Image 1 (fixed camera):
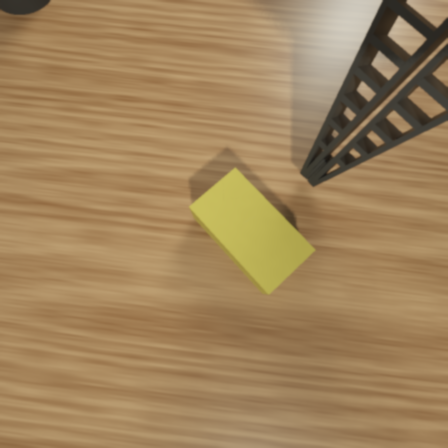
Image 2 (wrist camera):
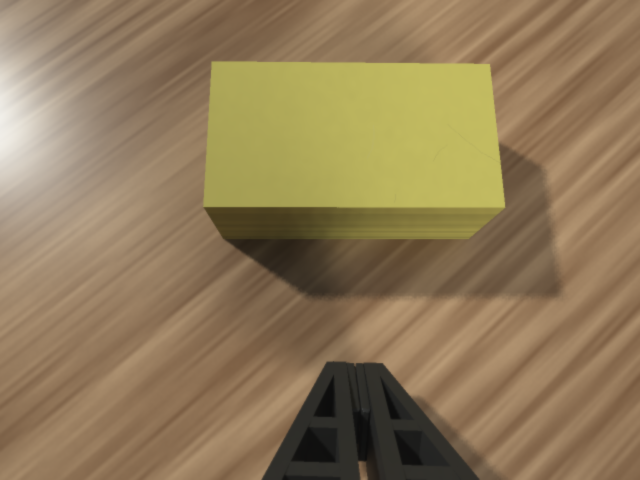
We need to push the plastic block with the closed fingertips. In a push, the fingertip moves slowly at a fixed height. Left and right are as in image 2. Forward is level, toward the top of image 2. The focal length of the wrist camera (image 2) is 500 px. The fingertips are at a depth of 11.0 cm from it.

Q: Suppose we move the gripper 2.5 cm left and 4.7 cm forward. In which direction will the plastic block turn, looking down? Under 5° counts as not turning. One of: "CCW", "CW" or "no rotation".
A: CW

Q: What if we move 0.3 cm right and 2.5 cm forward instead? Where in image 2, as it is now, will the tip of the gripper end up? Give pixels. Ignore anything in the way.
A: [365, 272]

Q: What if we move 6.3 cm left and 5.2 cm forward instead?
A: [91, 164]

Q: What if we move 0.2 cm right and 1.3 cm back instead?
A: [363, 450]
